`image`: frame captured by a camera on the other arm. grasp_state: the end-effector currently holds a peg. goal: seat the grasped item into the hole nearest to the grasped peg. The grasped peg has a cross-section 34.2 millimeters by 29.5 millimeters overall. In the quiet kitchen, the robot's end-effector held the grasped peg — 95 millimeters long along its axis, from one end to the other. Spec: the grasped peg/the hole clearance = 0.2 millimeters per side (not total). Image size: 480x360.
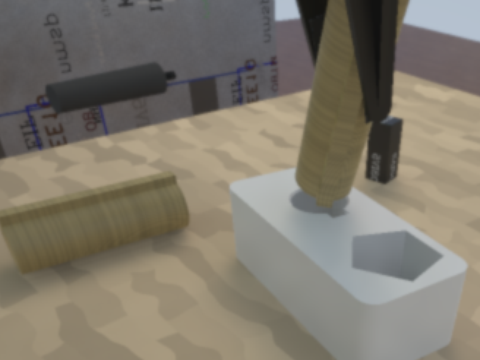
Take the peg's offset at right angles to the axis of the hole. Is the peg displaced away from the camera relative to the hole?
No
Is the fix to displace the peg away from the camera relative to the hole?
Yes
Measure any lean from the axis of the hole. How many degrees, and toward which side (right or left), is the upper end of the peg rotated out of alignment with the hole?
11° to the right
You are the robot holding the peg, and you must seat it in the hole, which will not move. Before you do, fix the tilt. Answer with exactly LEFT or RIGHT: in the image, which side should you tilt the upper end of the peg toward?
LEFT
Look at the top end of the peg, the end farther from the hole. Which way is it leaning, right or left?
Right
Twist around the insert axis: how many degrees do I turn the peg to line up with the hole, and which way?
31°, counterclockwise
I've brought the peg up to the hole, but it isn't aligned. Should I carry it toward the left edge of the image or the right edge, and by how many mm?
The left edge, 2.2 mm
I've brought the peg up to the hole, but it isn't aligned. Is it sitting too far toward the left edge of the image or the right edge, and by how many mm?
The right edge, 2.2 mm
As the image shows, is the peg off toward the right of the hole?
Yes
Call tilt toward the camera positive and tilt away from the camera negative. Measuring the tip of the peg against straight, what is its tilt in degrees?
-15°
